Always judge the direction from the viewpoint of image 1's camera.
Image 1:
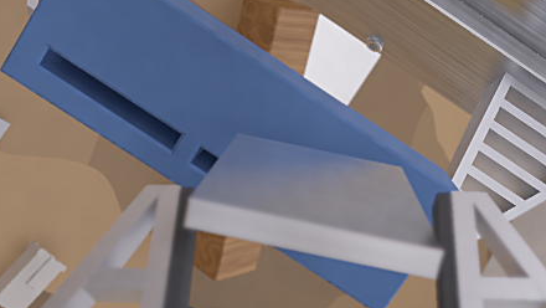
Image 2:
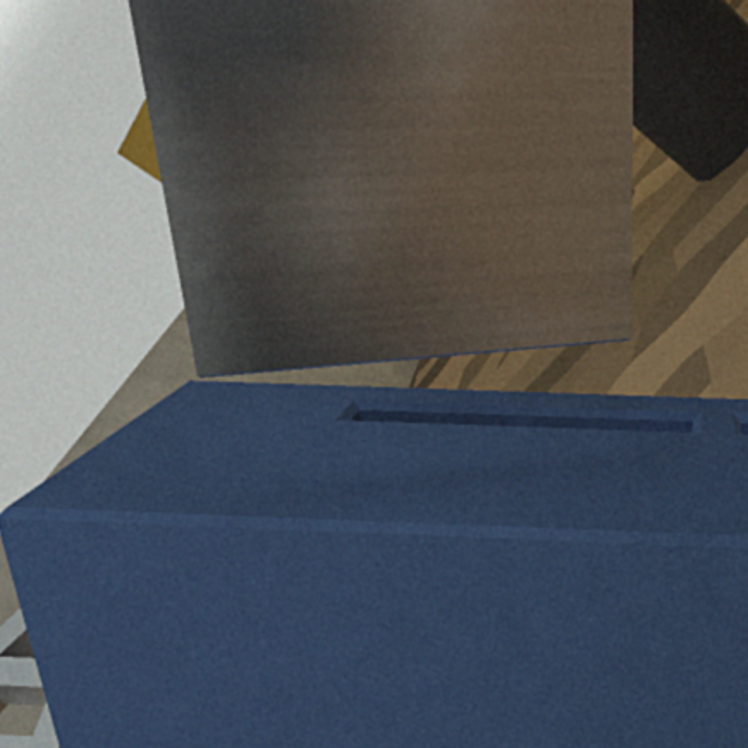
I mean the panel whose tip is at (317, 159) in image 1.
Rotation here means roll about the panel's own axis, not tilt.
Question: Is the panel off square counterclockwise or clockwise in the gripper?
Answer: clockwise
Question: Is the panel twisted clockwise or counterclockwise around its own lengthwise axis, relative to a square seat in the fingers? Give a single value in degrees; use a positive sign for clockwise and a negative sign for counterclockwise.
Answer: 11
